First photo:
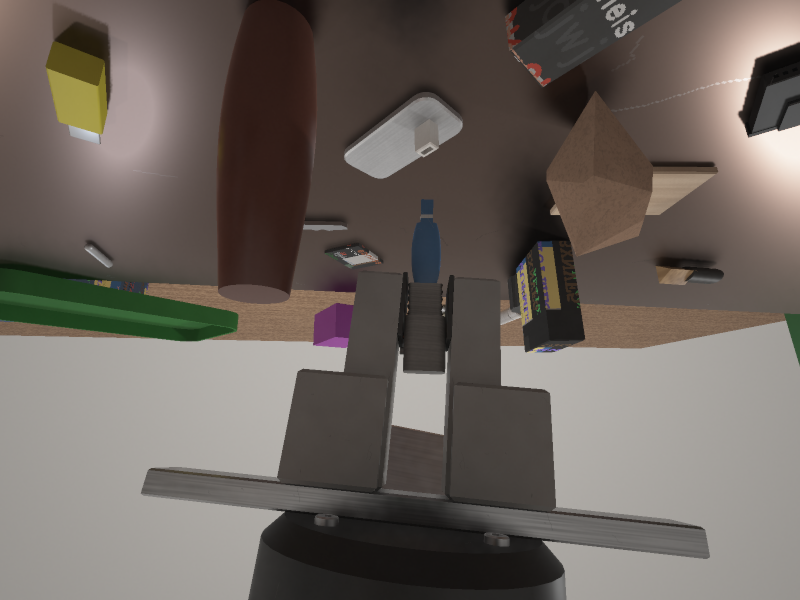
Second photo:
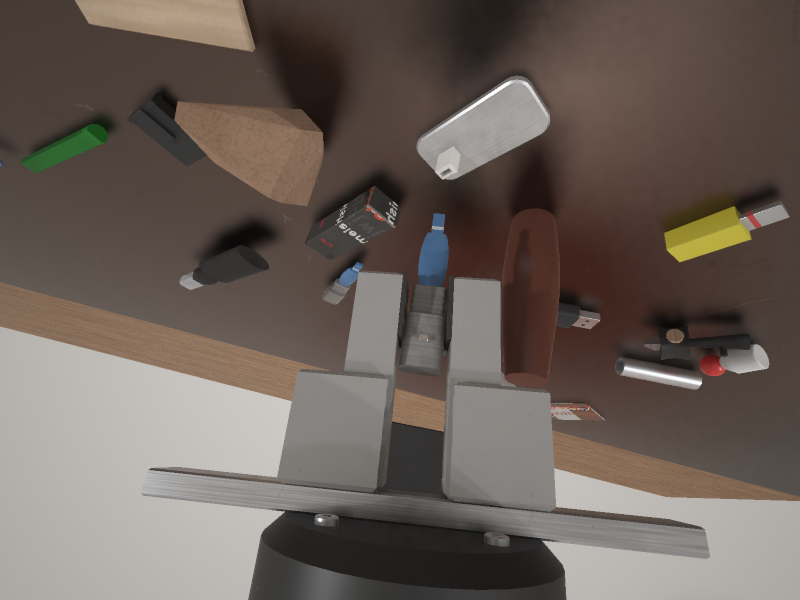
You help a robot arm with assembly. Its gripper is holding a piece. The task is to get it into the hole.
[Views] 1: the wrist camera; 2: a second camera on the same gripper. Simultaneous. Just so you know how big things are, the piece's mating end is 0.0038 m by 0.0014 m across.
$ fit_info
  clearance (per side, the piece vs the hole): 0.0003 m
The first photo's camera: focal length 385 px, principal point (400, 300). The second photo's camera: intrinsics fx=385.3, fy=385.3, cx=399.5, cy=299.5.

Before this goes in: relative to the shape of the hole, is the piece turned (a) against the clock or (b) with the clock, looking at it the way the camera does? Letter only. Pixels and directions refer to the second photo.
b
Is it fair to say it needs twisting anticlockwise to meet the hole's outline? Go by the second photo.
Yes
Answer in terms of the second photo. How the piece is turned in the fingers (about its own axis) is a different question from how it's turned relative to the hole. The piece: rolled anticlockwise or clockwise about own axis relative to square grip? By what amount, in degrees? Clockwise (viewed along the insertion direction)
Unclear from this view: somewhere between 23.0 degrees clockwise and 5.0 degrees anticlockwise. I'd look again from closer, or from another side.
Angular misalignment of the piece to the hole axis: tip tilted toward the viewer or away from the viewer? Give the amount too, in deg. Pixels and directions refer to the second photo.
toward, 1.3 degrees
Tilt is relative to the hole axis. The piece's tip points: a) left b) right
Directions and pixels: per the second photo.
a
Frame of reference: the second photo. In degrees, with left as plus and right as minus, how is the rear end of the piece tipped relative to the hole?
-3.1°
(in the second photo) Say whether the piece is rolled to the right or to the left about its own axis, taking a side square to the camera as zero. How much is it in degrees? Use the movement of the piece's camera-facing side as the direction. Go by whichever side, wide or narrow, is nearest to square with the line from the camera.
Unclear from this view: somewhere between 24.0 degrees left and 5.0 degrees right. I'd look again from closer, or from another side.
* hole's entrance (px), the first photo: (427, 150)
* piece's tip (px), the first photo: (427, 200)
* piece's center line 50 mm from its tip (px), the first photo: (424, 359)
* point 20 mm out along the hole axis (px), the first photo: (429, 205)
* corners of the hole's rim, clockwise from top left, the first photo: (420, 152), (430, 146), (433, 149), (424, 155)
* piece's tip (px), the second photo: (439, 215)
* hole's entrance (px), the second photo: (445, 172)
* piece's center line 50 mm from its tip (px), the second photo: (421, 358)
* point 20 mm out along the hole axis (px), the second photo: (437, 215)
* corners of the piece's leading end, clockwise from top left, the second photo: (433, 213), (445, 214), (444, 217), (433, 215)
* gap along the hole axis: 18.9 mm
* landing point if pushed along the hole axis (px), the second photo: (447, 174)
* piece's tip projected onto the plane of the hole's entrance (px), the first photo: (425, 149)
